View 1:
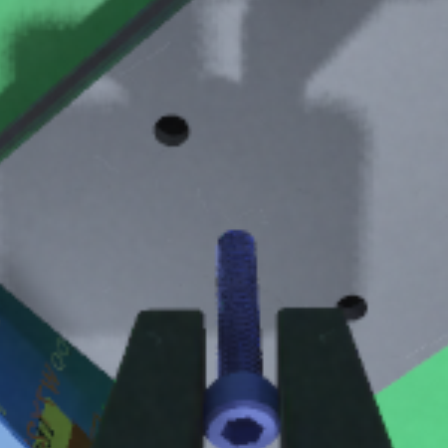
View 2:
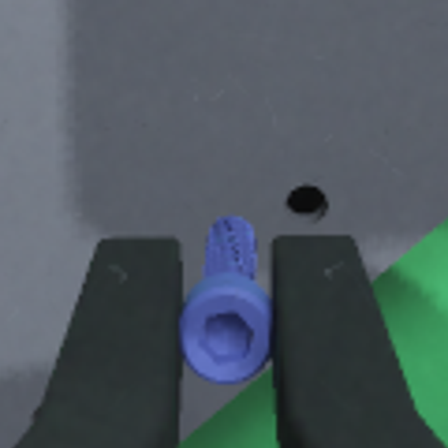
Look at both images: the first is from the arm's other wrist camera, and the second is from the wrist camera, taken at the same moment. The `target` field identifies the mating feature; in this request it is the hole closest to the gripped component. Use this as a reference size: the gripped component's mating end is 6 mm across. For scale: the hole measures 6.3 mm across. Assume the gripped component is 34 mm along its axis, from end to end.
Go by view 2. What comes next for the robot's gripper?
Tilt the gripped component's back end 7° away from the viewer, pivoting on its tip. Shift the gripped component 10.7 mm to the right and 7.2 mm away from the viewer. Then guide it straight in.
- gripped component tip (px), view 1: (236, 243)
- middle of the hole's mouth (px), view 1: (171, 130)
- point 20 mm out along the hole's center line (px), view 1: (163, 186)
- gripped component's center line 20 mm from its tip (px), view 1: (239, 342)
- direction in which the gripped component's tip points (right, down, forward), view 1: [-0.05, -0.48, 0.87]
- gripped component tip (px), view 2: (231, 238)
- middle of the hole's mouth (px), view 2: (306, 205)
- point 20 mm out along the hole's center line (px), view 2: (318, 260)
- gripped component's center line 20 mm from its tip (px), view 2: (228, 289)
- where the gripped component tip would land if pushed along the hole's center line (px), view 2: (230, 167)
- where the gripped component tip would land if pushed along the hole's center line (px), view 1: (236, 160)
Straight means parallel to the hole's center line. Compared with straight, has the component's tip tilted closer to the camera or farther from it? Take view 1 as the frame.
Closer to the camera.
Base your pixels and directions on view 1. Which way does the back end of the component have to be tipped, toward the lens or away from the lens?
Toward the lens
